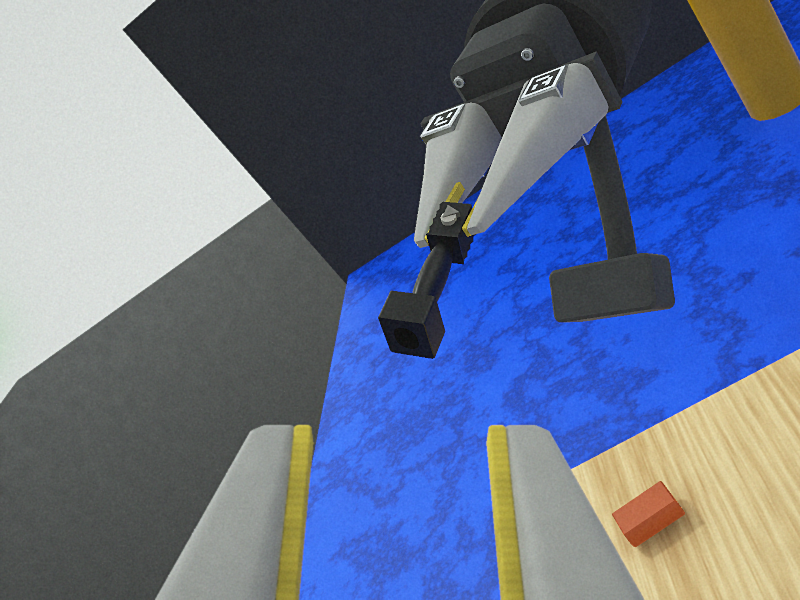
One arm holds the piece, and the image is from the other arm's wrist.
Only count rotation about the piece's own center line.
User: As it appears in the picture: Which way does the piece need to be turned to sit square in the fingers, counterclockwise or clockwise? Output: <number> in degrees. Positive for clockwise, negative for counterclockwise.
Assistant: -24

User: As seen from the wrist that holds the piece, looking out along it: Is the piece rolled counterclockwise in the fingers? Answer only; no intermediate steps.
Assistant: yes

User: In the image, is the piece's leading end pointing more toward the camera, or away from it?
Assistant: toward
